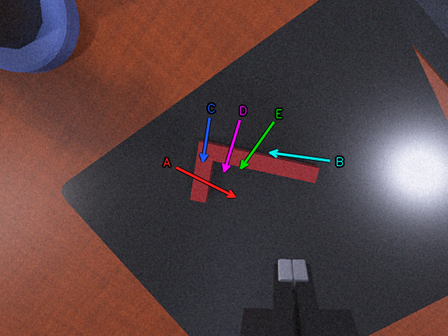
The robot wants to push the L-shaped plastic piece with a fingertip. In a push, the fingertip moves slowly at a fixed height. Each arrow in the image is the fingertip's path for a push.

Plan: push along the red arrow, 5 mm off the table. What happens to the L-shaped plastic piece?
It slides, and turns counterclockwise by about 30° (seen from above).
